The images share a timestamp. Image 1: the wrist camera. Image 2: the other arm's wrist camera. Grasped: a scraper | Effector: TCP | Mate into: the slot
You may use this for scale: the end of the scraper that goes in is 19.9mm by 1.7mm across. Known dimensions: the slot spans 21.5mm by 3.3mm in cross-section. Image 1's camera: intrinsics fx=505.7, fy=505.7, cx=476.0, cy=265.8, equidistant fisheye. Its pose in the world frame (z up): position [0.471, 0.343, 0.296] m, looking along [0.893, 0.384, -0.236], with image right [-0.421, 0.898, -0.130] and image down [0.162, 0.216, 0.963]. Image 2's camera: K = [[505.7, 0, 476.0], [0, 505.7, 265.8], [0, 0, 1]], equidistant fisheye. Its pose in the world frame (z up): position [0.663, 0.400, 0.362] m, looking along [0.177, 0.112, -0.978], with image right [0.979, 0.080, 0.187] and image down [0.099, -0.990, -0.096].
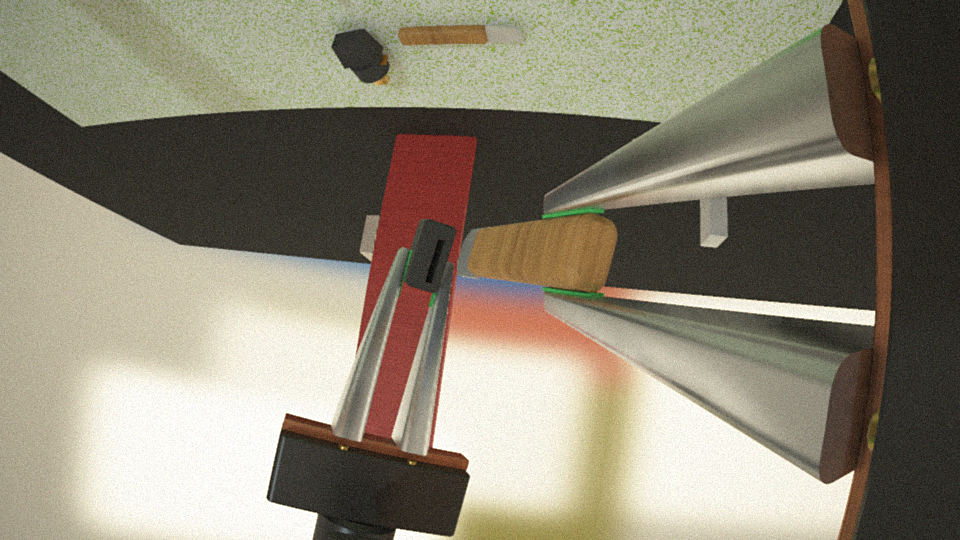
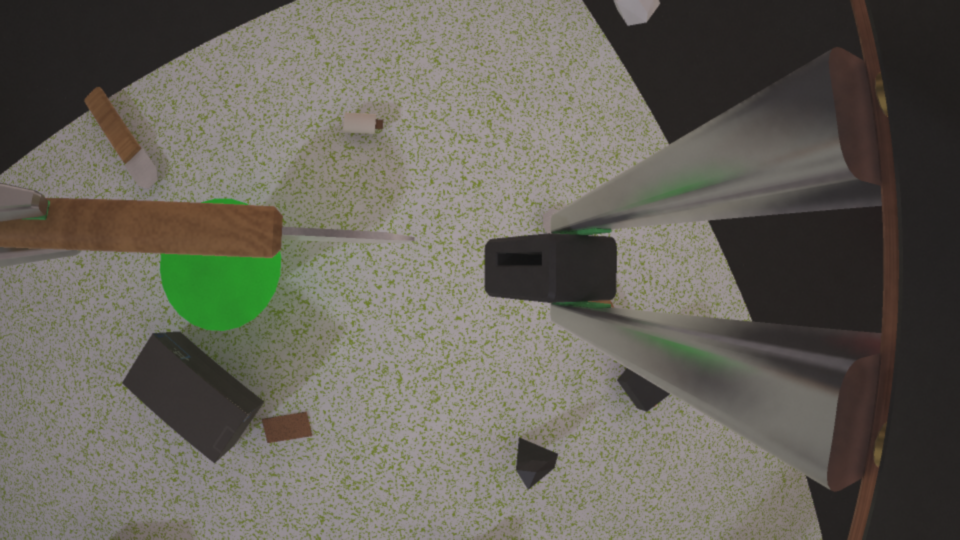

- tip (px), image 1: x=460, y=253
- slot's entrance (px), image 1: x=435, y=261
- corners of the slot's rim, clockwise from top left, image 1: x=438, y=239, x=445, y=241, x=431, y=283, x=425, y=281
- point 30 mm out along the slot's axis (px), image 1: x=447, y=267
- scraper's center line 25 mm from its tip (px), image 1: x=479, y=252
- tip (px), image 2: x=409, y=240
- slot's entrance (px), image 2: x=517, y=259
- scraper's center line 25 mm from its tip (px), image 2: x=306, y=234
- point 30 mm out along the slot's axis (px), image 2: x=404, y=257
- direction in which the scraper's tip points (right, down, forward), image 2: [0.92, 0.04, 0.38]
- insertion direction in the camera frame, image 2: [0.89, 0.01, 0.46]
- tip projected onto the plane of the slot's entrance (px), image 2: x=502, y=242
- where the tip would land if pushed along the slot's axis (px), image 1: x=448, y=249

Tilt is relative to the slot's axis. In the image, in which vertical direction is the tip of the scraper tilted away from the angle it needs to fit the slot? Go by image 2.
Down

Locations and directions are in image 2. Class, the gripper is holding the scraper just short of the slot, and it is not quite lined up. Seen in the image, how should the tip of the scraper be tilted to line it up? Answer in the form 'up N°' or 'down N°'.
up 1.6°

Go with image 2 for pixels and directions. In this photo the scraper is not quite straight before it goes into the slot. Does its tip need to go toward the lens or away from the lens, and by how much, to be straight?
Away from the lens, 4.6°

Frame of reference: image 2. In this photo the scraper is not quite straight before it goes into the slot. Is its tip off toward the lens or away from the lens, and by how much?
Toward the lens, 4.6°

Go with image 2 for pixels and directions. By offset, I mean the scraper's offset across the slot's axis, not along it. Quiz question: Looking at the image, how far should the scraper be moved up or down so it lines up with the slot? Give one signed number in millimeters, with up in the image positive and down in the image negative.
-4.2 mm

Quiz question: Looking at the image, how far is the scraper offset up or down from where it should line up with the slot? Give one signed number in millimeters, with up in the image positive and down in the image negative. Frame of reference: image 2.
+4.2 mm

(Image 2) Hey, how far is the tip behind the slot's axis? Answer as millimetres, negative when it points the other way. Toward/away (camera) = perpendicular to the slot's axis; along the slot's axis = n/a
7.6

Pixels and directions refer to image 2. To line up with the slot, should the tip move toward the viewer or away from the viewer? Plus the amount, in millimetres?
7.6 mm toward

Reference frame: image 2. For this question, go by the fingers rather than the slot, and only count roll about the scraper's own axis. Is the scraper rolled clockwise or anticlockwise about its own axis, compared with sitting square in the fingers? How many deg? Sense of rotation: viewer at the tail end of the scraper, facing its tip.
17.4 degrees clockwise
